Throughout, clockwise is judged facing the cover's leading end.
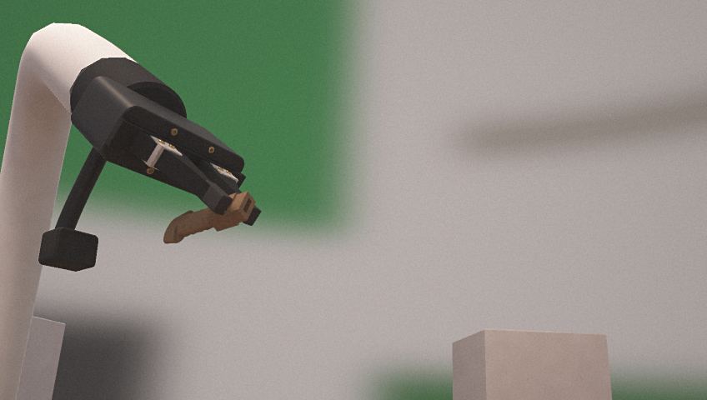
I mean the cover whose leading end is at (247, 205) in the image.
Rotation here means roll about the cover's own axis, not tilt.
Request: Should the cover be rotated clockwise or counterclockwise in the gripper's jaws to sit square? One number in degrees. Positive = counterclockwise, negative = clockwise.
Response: 30

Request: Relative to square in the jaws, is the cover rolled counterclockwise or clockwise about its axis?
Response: Clockwise
